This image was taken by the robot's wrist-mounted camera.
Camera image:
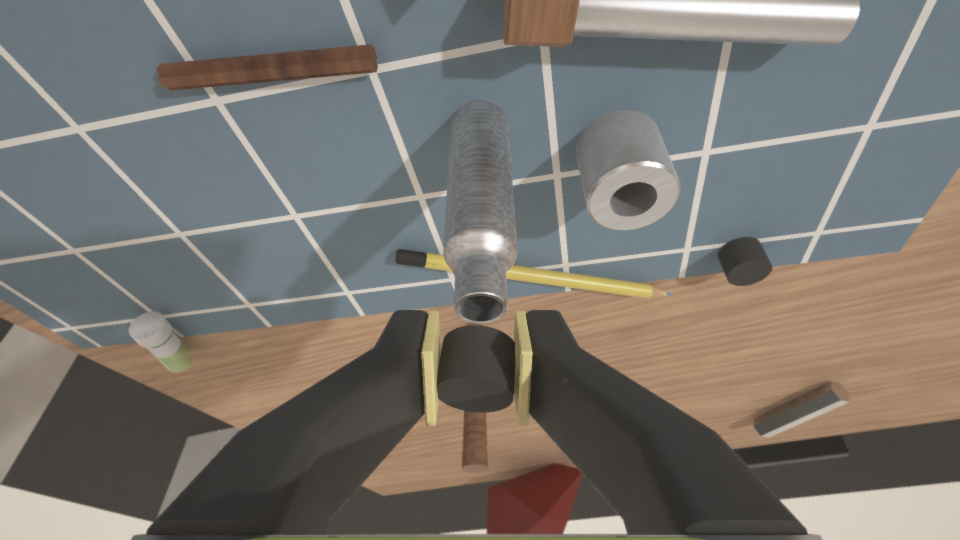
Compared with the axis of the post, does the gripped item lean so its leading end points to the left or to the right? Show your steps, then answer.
Leading end at [479, 344]
10 mm back along its center line: [475, 381]
If it were straight, that would be at [479, 381]
The difference has a component of 4.2 px to the left
At about 4.19 px/mm, that's 4.2 / 4.19 = 1.0 mm
Its back end leans asin(1.0 / 10) = 6° that way, so its leading end points to the right
So: Right

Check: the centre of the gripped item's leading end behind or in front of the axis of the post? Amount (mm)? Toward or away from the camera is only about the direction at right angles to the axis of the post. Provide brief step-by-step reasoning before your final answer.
Leading end at [479, 344], post at [480, 309]
Gap along the axis ≈ 7.0 mm
Pushed straight on, it lands at [479, 321]
Its miss has a component of 12.4 px away from the viewer
Scale that way ≈ 2.2 px/mm
Offset = 12.4 / 2.2 = 5.6 mm
So: Behind, 5.6 mm

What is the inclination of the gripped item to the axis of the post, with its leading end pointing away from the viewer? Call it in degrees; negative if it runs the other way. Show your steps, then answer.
If it were straight, the gripped item would be seen about 59° from end-on
It's seen about 59° from end-on
Its back end leans 59 - 59 = 0°
So: 0
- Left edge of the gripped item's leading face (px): [443, 341]
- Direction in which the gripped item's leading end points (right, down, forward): [0.10, -0.77, 0.63]
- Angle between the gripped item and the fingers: 26°
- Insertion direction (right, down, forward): [0.00, -0.77, 0.64]
